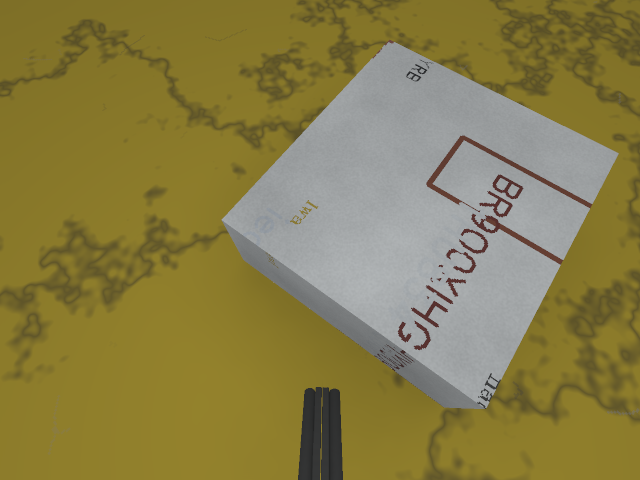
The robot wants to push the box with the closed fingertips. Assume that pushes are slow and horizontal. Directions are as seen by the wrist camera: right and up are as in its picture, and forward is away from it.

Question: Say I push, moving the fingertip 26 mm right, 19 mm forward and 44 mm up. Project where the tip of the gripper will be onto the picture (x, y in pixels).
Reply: (395, 254)

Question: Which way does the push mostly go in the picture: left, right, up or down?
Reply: up

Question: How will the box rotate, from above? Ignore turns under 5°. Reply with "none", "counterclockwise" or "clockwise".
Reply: none
